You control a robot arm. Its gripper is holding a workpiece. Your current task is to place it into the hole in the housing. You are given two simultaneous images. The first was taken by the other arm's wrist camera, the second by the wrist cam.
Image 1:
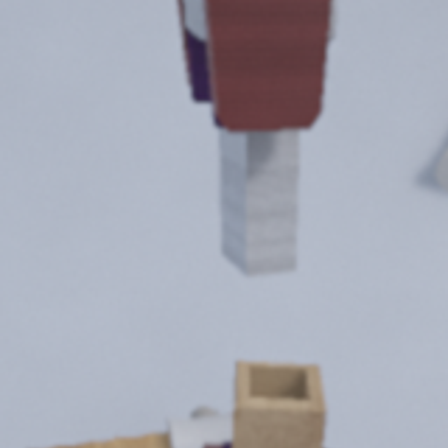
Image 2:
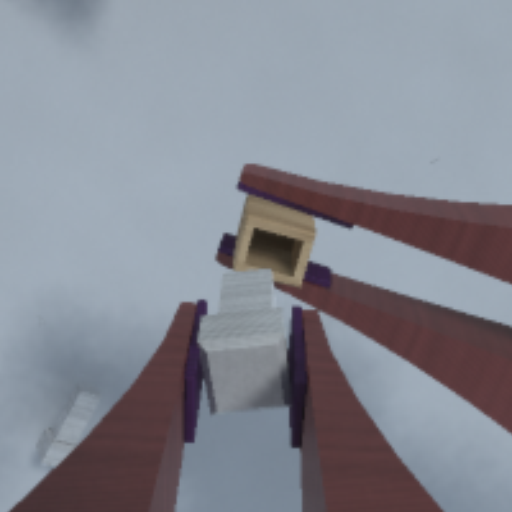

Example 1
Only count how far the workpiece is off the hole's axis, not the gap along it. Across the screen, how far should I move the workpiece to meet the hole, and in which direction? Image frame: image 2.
4 mm to the right
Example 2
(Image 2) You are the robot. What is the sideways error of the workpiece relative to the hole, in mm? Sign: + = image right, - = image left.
-4 mm
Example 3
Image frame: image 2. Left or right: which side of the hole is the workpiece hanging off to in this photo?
left
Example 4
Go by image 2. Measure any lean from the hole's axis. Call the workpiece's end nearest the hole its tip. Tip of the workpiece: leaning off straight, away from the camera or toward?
Toward
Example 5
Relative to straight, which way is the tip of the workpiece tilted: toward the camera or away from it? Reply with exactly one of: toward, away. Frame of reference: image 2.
toward
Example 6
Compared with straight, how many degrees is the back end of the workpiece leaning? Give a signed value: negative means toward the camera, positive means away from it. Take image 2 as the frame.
+2.8°
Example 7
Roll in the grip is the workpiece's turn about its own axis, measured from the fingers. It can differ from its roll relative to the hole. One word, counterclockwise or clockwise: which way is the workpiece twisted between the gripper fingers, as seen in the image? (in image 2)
counterclockwise
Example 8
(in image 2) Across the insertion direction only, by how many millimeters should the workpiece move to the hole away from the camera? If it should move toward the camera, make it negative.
-2 mm
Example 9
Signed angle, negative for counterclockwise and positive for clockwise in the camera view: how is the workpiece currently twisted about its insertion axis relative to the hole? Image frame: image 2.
-21.7°
